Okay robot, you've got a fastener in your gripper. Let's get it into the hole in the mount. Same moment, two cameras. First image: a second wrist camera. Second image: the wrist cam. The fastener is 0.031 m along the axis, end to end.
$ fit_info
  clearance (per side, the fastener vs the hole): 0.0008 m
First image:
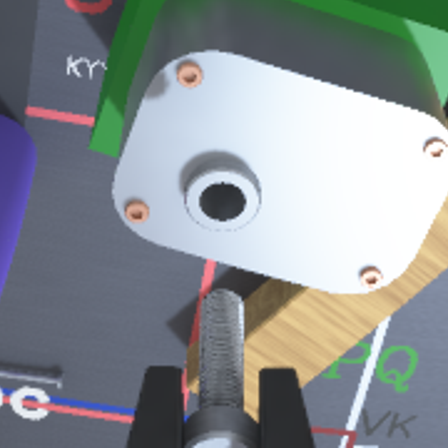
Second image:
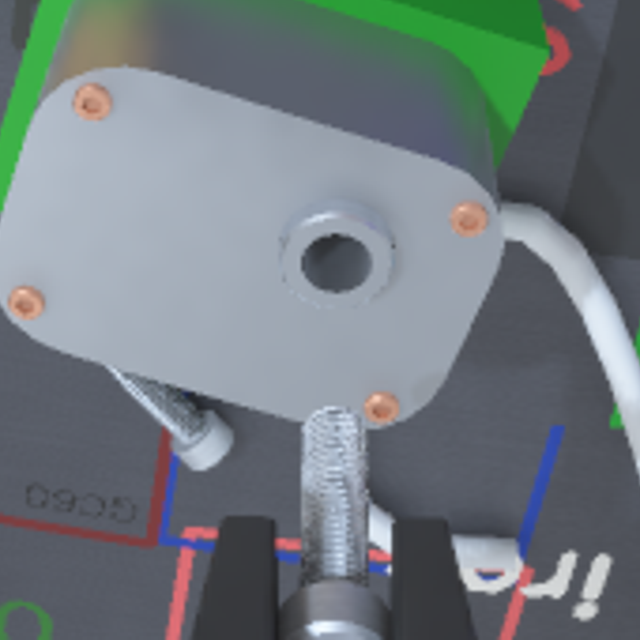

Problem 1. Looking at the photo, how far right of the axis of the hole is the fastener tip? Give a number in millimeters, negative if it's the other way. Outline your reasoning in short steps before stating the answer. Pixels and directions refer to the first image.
Tip at (221, 304), hole at (222, 201)
Gap along the axis ≈ 27.5 mm
Pushed straight in, it lands at (222, 198)
Its miss has a component of 0.2 px left
Scale that way ≈ 6.24 px/mm
Offset = 0.2 / 6.24 = 0.0 mm
=> 0.0
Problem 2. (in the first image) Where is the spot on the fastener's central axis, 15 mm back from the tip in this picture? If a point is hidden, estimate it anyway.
(221, 375)
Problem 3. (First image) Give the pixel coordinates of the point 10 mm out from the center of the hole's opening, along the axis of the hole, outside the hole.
(222, 237)
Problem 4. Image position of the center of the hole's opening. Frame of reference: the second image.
(336, 263)
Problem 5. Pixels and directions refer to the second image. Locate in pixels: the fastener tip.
(335, 429)
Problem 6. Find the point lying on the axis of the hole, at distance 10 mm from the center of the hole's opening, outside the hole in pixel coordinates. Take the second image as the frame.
(335, 317)
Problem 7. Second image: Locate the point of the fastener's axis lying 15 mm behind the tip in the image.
(334, 535)
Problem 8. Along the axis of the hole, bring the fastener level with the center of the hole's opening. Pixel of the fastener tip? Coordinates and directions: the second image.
(336, 268)
